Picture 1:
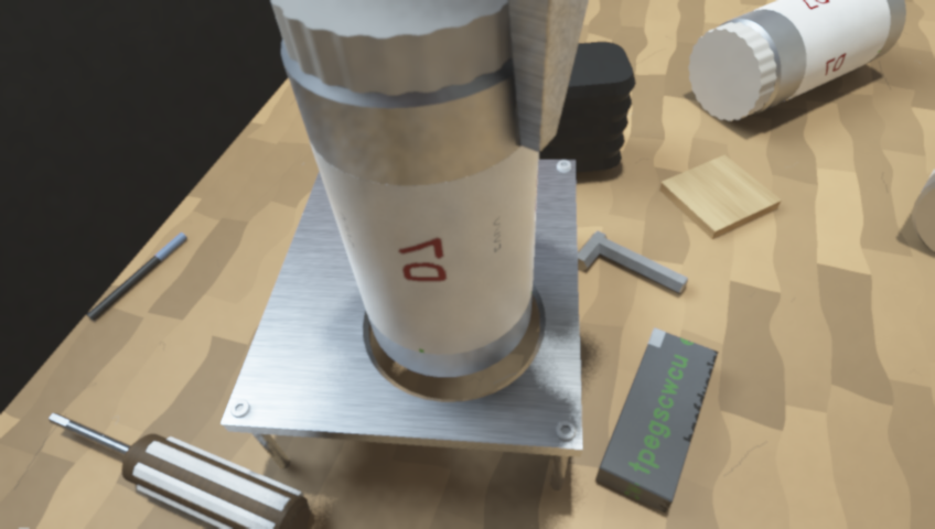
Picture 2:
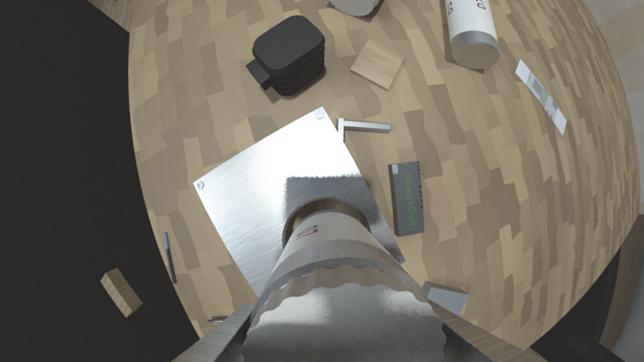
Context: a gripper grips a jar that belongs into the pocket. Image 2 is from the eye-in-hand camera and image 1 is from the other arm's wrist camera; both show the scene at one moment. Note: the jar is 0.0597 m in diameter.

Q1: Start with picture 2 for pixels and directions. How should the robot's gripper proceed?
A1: It's lined up and straight, so slide it straight in.
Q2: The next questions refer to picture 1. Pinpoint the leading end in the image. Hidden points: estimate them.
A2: (451, 308)
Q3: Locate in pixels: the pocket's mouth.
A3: (453, 317)
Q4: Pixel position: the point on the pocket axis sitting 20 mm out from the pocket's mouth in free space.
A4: (449, 287)
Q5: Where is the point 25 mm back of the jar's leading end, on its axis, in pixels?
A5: (445, 266)
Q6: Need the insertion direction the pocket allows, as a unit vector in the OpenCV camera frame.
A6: [0.05, 0.64, 0.77]
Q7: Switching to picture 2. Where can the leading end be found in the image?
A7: (329, 248)
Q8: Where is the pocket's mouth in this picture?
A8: (327, 241)
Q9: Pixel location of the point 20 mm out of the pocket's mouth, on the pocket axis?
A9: (327, 248)
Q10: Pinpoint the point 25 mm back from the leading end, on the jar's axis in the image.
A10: (331, 259)
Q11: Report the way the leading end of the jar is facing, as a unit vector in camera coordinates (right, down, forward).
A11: [0.00, 0.00, 1.00]
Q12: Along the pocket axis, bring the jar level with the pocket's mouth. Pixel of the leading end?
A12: (329, 244)
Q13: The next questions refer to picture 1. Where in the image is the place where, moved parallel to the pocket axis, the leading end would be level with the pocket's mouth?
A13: (453, 324)
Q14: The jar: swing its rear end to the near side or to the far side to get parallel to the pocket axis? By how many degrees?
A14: 0°
